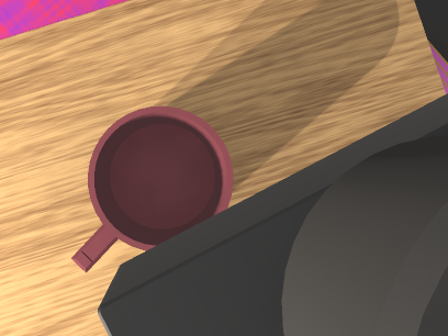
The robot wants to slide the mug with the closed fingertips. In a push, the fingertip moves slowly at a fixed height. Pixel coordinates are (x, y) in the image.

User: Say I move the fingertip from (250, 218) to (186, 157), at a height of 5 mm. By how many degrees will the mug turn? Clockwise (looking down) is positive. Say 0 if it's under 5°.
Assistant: -27
